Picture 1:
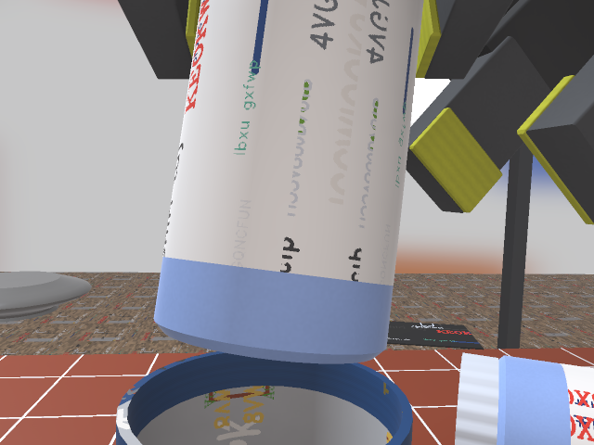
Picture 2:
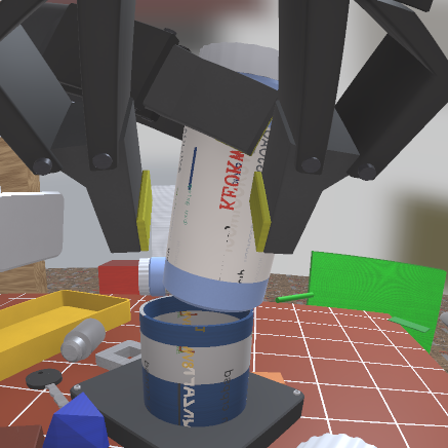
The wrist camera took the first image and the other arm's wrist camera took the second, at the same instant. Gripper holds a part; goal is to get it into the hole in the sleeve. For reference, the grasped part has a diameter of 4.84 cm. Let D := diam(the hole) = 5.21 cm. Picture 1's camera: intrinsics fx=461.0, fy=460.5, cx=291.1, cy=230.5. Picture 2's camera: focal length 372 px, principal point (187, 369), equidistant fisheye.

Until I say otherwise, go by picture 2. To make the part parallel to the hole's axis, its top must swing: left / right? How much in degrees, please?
left, 9°
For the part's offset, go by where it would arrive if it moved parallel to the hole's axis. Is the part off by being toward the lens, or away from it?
Toward the lens, 2 mm.
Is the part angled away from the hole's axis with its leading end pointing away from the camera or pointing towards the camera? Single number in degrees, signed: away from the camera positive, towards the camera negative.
8
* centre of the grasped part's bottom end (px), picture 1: (269, 339)
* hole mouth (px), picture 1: (267, 396)
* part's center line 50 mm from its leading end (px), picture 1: (299, 111)
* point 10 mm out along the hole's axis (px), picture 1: (267, 346)
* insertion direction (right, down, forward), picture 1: [-0.02, 1.00, 0.09]
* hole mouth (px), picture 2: (196, 307)
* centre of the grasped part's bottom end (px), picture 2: (212, 291)
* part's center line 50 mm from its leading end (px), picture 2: (232, 187)
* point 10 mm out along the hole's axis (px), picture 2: (196, 287)
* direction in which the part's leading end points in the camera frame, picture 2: [-0.15, 0.82, 0.56]
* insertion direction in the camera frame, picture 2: [0.00, 0.90, 0.44]
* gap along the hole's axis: 9 mm
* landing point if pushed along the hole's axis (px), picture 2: (212, 309)
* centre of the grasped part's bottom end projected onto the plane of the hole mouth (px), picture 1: (269, 379)
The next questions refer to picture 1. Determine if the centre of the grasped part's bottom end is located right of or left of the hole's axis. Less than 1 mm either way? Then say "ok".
ok
